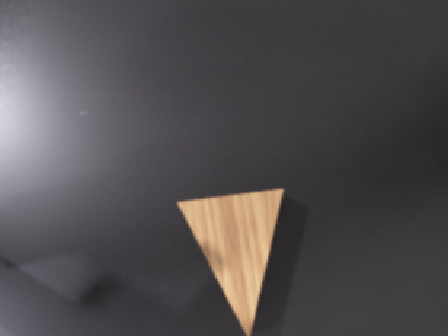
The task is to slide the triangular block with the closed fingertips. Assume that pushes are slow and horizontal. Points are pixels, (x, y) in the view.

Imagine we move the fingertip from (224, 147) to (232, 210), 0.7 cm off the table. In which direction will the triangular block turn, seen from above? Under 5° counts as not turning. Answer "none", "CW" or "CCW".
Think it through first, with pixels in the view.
In the view, it goes mostly down.
The center of mass is at (237, 244).
The push's line passes through the center of mass.
Pushing down, through the center of mass, slides it with almost no turn.
Answer: none
